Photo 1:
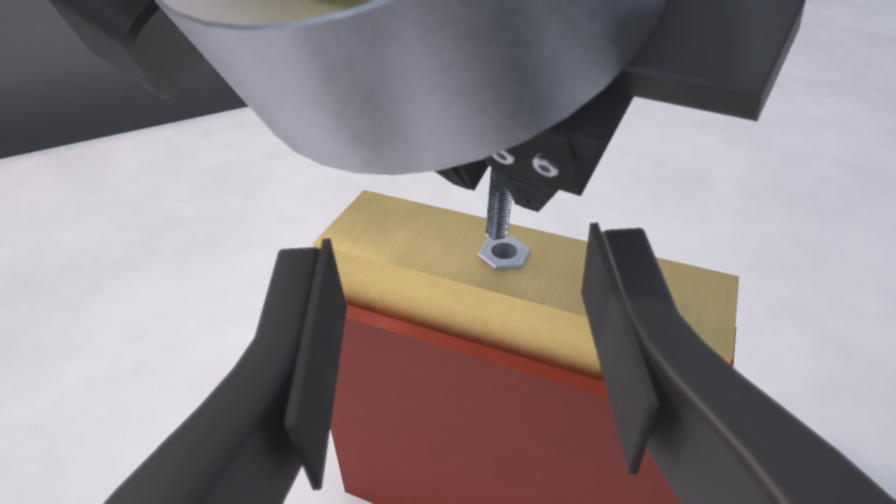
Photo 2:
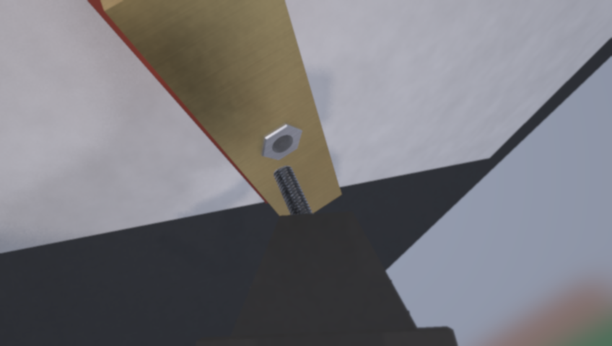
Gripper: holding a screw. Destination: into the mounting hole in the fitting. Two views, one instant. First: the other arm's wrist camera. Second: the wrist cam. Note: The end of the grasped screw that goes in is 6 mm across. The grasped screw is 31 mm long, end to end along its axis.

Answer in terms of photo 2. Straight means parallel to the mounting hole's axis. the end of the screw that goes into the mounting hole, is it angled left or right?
right

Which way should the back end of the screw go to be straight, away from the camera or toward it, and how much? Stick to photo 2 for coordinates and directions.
Toward the camera, 5 degrees.

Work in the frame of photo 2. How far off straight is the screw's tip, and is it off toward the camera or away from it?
5°, toward the camera

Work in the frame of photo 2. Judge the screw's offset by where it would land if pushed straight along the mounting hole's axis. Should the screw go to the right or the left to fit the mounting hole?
It should go to the right.
